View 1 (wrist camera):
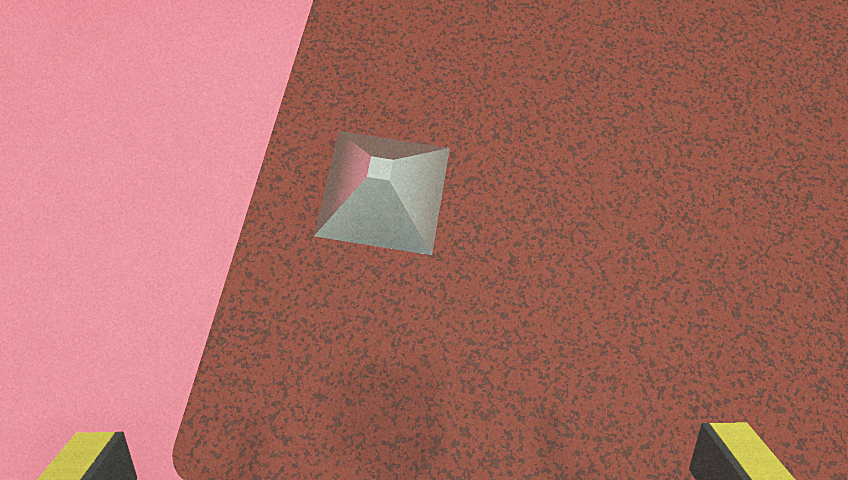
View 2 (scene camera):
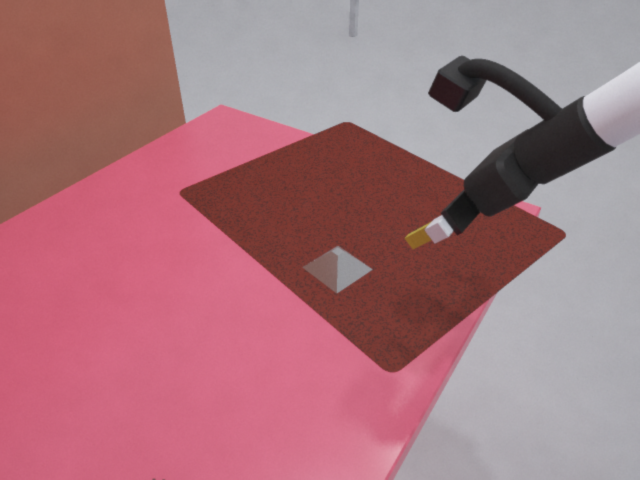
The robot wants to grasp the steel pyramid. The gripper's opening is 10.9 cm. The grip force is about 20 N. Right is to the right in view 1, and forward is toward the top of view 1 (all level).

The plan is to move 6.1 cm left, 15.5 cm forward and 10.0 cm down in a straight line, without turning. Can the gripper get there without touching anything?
Yes.
